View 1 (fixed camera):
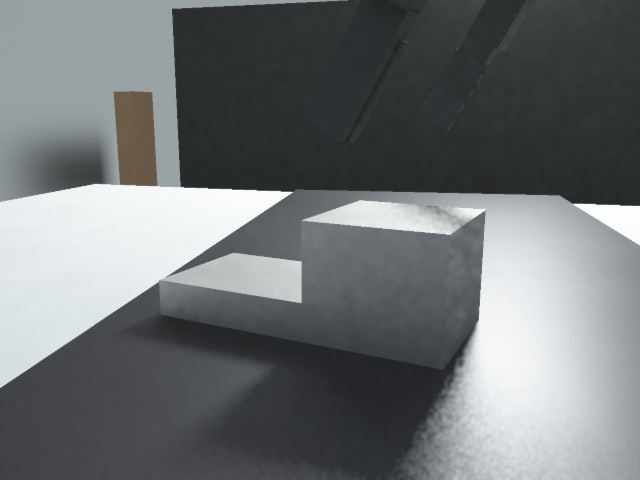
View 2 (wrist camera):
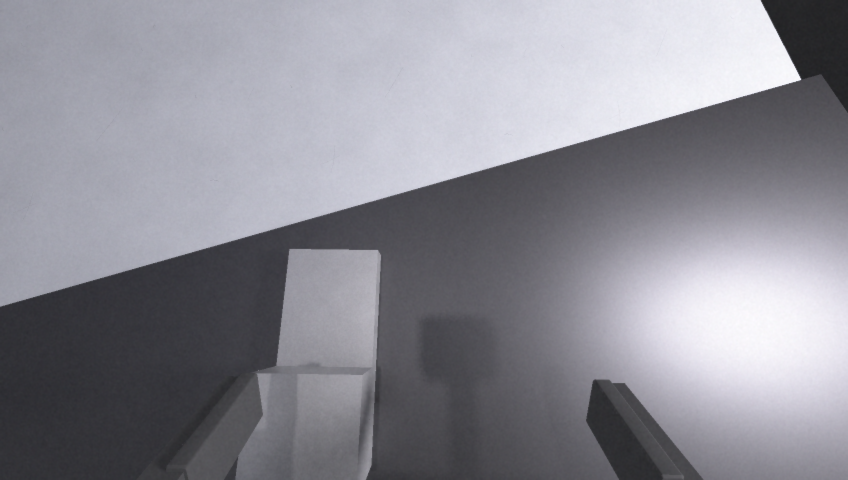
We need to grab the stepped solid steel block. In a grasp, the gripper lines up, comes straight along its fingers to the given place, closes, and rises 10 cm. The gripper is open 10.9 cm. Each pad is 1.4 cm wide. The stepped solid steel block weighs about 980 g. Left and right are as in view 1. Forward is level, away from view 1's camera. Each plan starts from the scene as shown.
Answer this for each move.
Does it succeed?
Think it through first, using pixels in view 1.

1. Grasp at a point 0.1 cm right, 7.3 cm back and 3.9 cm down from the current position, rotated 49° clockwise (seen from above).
Open fingertips: (241, 275) and (579, 253)
Their height above the table: 2.9 cm
Way in: clear.
The fingers overlap it by 1.6 cm from their tips.
They meet a corner or a slope.
That's too steep for friction to hold.
Answer: No.

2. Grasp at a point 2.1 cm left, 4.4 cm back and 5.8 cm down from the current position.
Open fingertips: (260, 348) and (395, 260)
Their height above the table: 1.0 cm
Way in: clear.
The fingers overlap it by 3.9 cm from their tips.
Width at the pads: 4.6 cm
Once gripped, the pads press on it head-on.
Weight: about 980 g
Center of mass: (353, 279)
The pads can hold that.
Answer: Yes.

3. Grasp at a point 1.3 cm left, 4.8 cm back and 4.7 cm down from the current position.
Open fingertips: (288, 314) and (416, 237)
Their height above the table: 2.1 cm
Way in: clear.
The fingers overlap it by 2.6 cm from their tips.
Width at the pads: 4.6 cm
Once gripped, the pads press on it head-on.
Weight: about 980 g
Center of mass: (353, 279)
The pads can hold that.
Answer: Yes.

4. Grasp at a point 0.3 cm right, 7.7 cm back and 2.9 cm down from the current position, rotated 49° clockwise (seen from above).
Open fingertips: (243, 242) and (593, 224)
Their height above the table: 3.9 cm
Way in: clear.
The fingers overlap it by 0.5 cm from their tips.
They meet a corner or a slope.
That's too steep for friction to hold.
Answer: No.

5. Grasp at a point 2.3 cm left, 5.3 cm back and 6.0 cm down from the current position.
Open fingertips: (250, 367) and (394, 269)
Their height above the table: 0.8 cm
Way in: clear.
The fingers overlap it by 4.1 cm from their tips.
Width at the pads: 4.7 cm
Once gripped, the pads press on it head-on.
Weight: about 980 g
Center of mass: (353, 279)
The pads can hold that.
Answer: Yes.

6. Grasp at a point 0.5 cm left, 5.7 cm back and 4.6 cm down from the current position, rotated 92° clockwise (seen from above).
Open fingertips: (257, 252) and (572, 297)
Their height above the table: 2.2 cm
Way in: clear.
The fingers overlap it by 2.5 cm from their tips.
Width at the pads: 4.7 cm
Once gripped, the pads press on it head-on.
Weight: about 980 g
Center of mass: (353, 279)
The pads can hold that.
Answer: Yes.

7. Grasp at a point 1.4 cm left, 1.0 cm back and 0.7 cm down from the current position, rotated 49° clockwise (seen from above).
Open fingertips: (217, 146) and (484, 142)
Their height above the table: 6.0 cm
Way in: clear.
Between the pads: nothing. They close 3.4 cm to the side of it.
Answer: No.

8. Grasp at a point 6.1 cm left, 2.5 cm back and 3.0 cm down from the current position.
Open fingertips: (128, 235) and (303, 191)
Their height above the table: 3.8 cm
Way in: clear.
Between the pads: nothing. They close 2.4 cm short of it.
Answer: No.
